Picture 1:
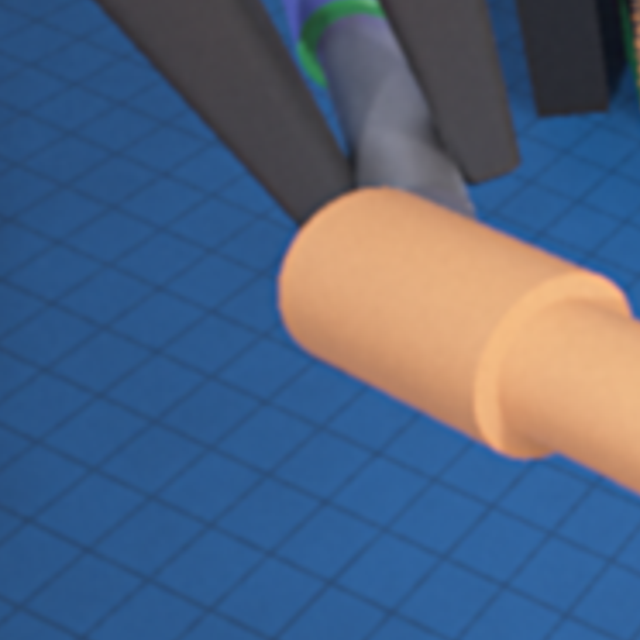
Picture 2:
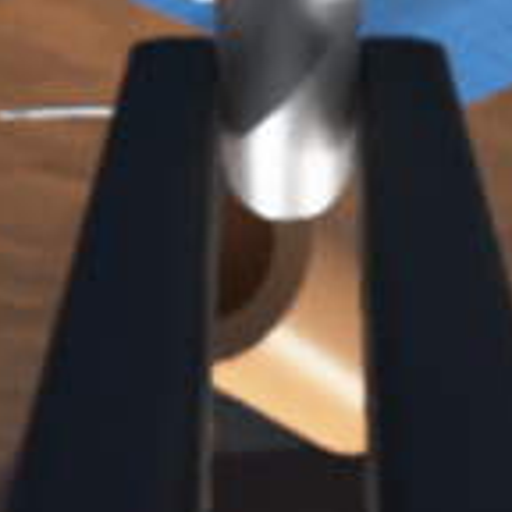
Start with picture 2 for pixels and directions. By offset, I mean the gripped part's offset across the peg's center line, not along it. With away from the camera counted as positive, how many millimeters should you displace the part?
3 mm
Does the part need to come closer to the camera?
No.
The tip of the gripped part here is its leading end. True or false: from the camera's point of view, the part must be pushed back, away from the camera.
True
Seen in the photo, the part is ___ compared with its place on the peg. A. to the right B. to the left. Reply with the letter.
B
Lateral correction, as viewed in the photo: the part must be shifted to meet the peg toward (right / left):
Right
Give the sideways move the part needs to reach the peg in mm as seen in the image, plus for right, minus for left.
+6 mm
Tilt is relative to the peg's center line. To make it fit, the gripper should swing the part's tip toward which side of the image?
Right
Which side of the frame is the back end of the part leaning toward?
Right
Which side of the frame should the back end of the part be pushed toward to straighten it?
Left
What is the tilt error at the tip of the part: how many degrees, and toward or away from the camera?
3° away from the camera
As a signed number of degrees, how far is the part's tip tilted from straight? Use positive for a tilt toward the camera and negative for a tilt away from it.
-3°
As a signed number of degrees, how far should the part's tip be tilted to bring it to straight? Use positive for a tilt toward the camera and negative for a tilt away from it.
+3°
